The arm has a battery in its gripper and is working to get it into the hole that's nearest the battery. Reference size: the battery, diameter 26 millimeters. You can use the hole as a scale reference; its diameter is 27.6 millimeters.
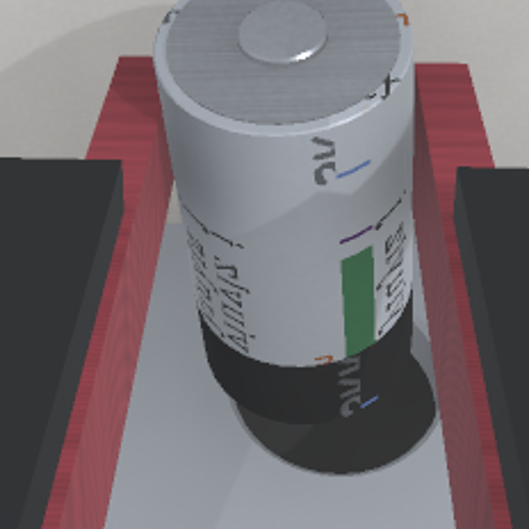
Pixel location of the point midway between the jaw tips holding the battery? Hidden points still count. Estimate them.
[293, 111]
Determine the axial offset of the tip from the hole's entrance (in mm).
10.2 mm
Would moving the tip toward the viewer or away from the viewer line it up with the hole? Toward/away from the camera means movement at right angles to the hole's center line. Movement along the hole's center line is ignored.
away
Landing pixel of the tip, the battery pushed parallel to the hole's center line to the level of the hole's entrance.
[305, 378]
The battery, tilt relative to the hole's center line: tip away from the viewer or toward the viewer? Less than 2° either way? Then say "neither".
neither
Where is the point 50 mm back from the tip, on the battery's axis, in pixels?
[283, 38]
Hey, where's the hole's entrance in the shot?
[337, 373]
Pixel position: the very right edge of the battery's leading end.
[412, 337]
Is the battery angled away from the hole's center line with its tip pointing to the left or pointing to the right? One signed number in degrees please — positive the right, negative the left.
+5
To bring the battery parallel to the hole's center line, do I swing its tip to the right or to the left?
left
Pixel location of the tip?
[308, 333]
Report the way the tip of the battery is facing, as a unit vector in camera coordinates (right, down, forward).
[0.04, 0.74, 0.67]
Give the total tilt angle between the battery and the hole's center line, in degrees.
5°
